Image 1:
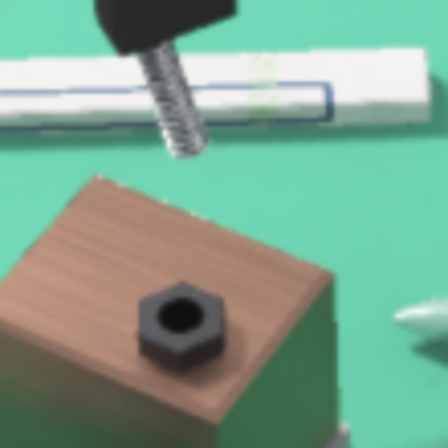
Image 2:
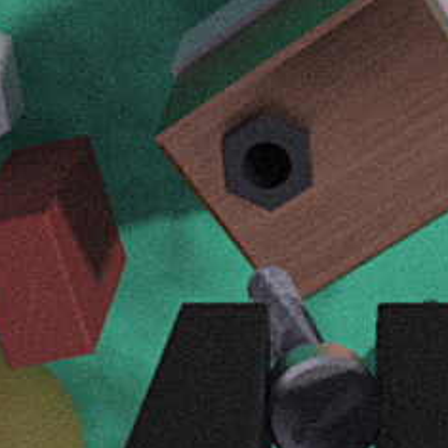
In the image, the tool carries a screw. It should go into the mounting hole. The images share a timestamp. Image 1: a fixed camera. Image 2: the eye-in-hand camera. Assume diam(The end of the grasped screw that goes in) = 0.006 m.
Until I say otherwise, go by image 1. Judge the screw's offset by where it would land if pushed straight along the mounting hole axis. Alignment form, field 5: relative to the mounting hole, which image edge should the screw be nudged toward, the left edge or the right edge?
Left edge
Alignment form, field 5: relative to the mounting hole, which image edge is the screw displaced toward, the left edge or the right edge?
Right edge
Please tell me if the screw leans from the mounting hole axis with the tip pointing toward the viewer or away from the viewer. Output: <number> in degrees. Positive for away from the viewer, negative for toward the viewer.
-6
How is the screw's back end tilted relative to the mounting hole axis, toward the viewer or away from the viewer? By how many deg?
Away, 6 degrees
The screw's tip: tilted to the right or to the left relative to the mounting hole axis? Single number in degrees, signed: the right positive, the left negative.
12
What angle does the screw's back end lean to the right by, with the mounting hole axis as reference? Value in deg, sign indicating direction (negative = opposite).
-12
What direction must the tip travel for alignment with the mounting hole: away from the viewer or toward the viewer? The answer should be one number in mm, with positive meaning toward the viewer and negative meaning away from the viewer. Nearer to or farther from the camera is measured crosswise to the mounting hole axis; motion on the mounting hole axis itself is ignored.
3
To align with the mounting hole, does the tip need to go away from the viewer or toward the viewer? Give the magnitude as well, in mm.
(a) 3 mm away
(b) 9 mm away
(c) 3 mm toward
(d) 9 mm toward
c
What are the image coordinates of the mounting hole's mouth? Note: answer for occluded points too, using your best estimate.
(180, 315)
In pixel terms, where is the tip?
(190, 147)
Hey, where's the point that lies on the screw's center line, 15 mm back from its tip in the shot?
(162, 69)
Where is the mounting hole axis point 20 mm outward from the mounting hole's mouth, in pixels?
(172, 226)
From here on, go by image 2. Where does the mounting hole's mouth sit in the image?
(266, 165)
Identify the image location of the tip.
(269, 287)
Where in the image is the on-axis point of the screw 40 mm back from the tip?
(319, 399)
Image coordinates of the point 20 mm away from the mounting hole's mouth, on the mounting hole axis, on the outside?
(260, 215)
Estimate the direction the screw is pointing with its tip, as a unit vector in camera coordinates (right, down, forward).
[-0.16, -0.30, 0.94]
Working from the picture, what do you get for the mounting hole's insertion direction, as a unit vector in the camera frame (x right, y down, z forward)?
[0.00, -0.46, 0.89]
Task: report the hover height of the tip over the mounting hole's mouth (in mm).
33 mm
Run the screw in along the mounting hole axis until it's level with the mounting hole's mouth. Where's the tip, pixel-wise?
(278, 194)
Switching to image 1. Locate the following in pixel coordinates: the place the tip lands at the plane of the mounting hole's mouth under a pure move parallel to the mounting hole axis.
(203, 298)
